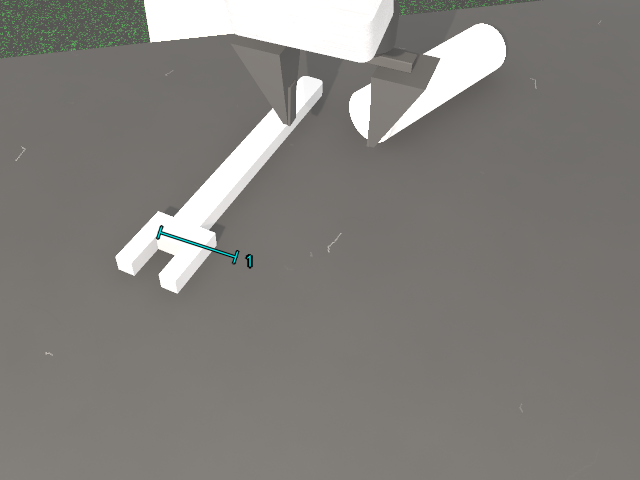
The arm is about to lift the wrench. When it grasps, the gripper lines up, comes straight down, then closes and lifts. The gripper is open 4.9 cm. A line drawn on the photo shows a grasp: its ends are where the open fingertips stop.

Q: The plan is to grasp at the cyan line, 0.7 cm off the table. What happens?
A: A finger hits the wrench on the way in.

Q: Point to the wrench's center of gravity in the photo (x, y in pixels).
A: (235, 173)
